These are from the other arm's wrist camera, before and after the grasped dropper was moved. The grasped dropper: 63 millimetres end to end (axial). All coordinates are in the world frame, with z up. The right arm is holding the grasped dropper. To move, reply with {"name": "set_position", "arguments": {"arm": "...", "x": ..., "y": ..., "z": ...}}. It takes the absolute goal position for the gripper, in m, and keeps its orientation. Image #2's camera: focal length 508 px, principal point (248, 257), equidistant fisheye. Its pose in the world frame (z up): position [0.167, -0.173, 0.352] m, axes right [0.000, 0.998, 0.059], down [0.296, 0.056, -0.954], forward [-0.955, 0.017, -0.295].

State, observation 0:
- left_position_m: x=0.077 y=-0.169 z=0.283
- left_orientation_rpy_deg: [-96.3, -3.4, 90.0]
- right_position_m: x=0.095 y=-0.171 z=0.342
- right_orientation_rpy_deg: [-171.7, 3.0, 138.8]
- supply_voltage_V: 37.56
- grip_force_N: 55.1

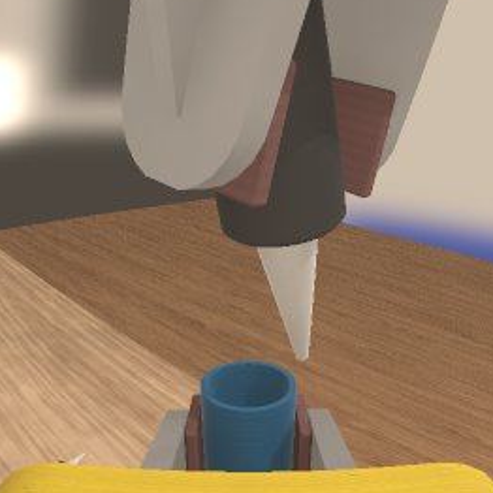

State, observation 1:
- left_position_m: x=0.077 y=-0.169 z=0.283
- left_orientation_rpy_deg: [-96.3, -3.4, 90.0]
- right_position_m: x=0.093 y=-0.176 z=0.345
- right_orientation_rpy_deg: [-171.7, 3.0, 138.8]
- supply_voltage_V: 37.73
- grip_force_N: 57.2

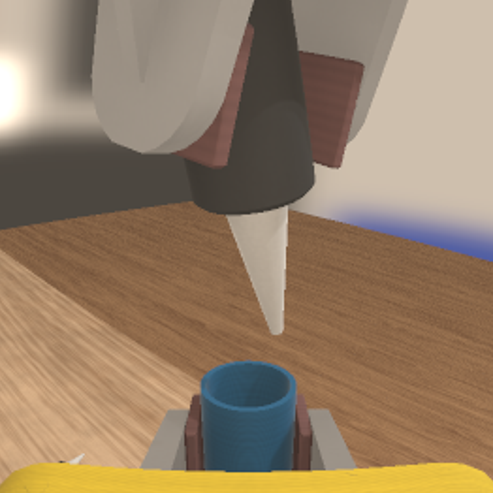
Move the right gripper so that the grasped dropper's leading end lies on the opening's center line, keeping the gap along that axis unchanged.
{"name": "set_position", "arguments": {"arm": "right", "x": 0.090, "y": -0.181, "z": 0.345}}
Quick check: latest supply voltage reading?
37.73 V
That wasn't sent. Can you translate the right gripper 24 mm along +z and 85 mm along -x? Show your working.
Now at x=0.093 y=-0.176 z=0.345
Move by x=-0.085 y=0.000 z=0.024
x: 0.093 - 0.085 = 0.008
y: -0.176 + 0.000 = -0.176
z: 0.345 + 0.024 = 0.369
=> {"name": "set_position", "arguments": {"arm": "right", "x": 0.008, "y": -0.176, "z": 0.369}}
